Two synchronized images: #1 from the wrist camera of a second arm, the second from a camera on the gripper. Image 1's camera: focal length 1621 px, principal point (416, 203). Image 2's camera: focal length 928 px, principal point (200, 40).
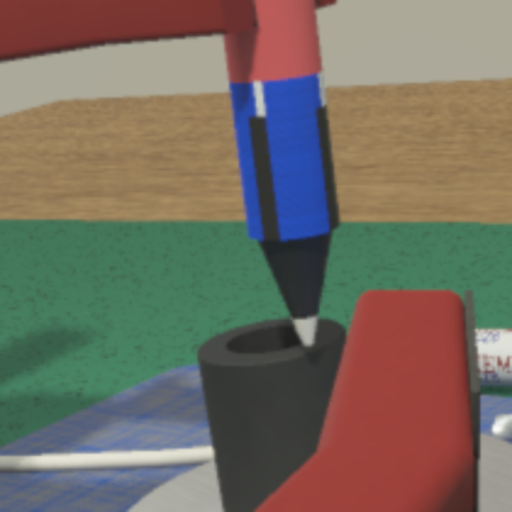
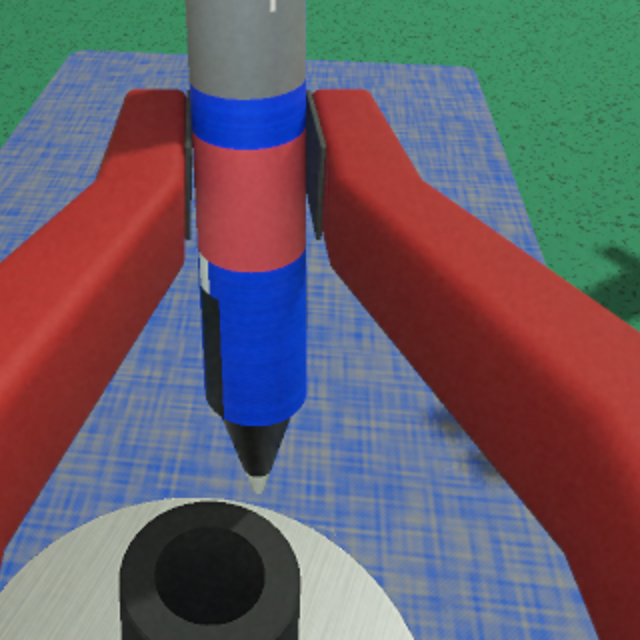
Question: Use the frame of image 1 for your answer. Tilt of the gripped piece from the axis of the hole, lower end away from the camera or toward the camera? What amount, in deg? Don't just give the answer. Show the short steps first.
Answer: If it were straight, the gripped piece would be seen about 74° from end-on
It's seen about 75° from end-on
Its upper end leans 75 - 74 = 1° away from the camera, so its lower end points toward the camera
So: Toward, 1°

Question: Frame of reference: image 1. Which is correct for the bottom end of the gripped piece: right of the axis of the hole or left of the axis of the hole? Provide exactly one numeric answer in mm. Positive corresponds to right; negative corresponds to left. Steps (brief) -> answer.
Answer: Lower end at (308, 343), hole at (271, 339)
Gap along the axis ≈ 2.2 mm
Pushed straight in, it lands at (310, 355)
Its miss has a component of 35.8 px right
Scale that way ≈ 5.49 px/mm
Offset = 35.8 / 5.49 = 6.5 mm
So: 6.5

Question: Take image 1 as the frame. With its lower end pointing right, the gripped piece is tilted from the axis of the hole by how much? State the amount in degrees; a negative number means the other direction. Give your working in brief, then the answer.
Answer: Lower end at (308, 343)
50 mm back along its center line: (274, 65)
If it were straight, that would be at (266, 67)
The difference has a component of 8.5 px right
At about 5.82 px/mm, that's 8.5 / 5.82 = 1.5 mm
Its upper end leans asin(1.5 / 50) = 2° that way, so its lower end points left
So: -2

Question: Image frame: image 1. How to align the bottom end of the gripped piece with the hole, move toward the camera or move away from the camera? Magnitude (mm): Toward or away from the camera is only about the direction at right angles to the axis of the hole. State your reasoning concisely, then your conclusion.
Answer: Image 1: lower end at (308, 343), hole at (271, 339)
Image 2: lower end at (258, 490), hole at (209, 573)
Let g be the gap along the axis, d the offset away from image 1's camera, and s the offset to the right in image 1
s ≈ 6.5 mm
In image 1 it looks -1.9 mm out along the axis: 0.96 g + 0.27 d = -1.9
In image 2 it looks 8.2 mm across the axis (right is positive): -0.81 d - 0.58 s = 8.2
Solving: g = 2.2 mm, d = -14.8 mm
So: Away, 14.8 mm

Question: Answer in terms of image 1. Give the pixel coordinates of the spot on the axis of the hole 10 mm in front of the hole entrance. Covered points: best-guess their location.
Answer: (263, 287)

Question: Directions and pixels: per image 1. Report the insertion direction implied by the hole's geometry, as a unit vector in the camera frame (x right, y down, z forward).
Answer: [0.13, 0.97, 0.21]

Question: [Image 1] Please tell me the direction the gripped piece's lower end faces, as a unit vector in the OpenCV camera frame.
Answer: [0.10, 0.98, 0.18]

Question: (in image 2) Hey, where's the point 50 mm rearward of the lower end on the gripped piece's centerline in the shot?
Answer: (251, 231)

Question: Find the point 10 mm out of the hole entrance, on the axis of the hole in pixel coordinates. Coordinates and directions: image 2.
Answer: (209, 524)

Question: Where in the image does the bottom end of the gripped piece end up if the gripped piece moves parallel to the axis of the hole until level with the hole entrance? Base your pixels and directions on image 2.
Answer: (258, 500)

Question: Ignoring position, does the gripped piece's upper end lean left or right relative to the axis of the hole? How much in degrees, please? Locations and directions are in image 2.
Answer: Left, 2°
